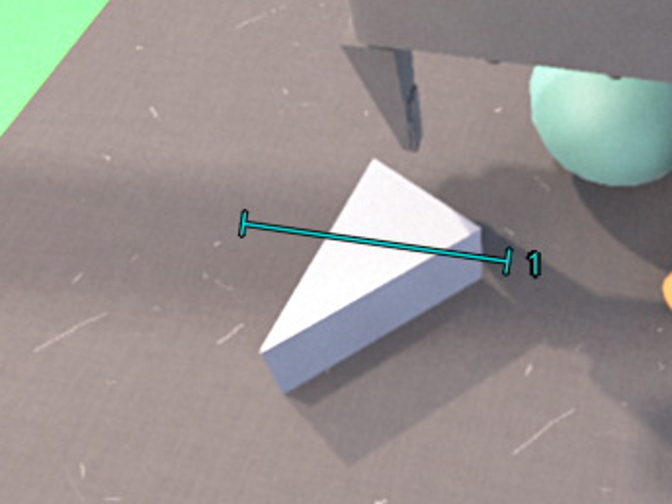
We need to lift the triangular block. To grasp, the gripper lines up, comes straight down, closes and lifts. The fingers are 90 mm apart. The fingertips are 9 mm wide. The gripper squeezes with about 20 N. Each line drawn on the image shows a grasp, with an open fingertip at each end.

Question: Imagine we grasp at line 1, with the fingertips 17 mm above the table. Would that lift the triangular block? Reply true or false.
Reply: true
